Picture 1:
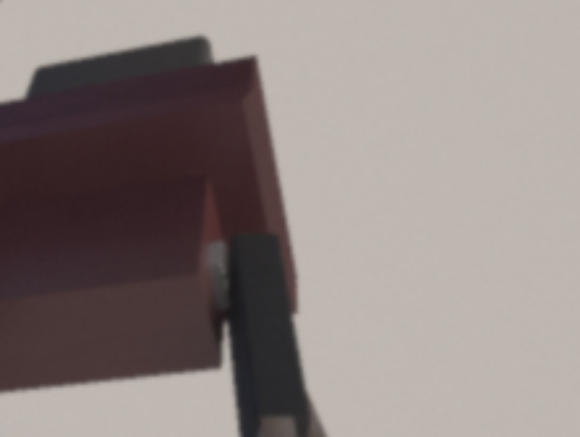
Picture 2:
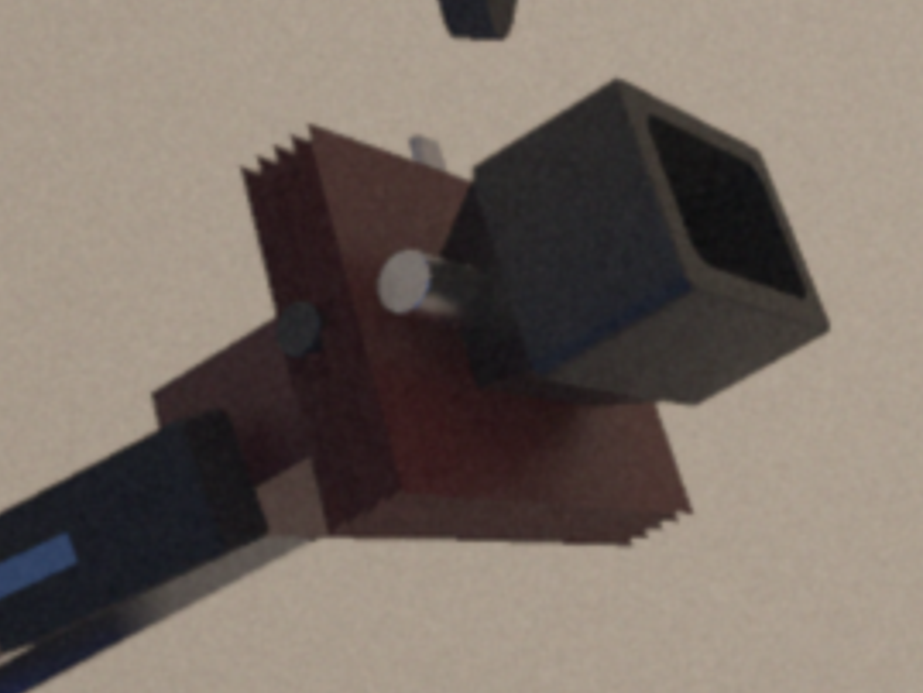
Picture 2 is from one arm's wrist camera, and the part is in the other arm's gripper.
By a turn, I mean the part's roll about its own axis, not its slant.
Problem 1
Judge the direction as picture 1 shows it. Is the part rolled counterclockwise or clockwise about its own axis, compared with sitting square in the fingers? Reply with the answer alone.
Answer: counterclockwise
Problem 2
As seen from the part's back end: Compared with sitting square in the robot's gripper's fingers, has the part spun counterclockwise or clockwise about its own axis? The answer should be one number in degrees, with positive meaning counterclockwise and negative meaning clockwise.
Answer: 15
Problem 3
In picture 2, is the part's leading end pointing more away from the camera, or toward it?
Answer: toward
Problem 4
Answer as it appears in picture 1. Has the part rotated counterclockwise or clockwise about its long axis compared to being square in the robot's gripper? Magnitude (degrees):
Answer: counterclockwise, 15°
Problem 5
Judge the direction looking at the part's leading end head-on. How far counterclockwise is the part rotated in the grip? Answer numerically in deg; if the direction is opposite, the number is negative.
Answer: -15
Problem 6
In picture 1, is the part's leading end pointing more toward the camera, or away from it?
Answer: away
